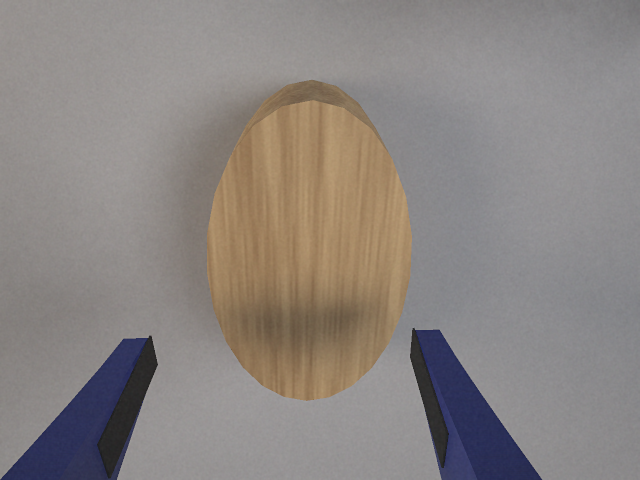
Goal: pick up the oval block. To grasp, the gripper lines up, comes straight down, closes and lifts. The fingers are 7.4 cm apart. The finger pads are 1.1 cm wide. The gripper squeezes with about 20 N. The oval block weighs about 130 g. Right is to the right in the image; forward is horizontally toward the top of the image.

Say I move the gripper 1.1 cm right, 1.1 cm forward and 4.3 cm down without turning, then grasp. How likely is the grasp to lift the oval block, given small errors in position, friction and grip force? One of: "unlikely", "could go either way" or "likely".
could go either way
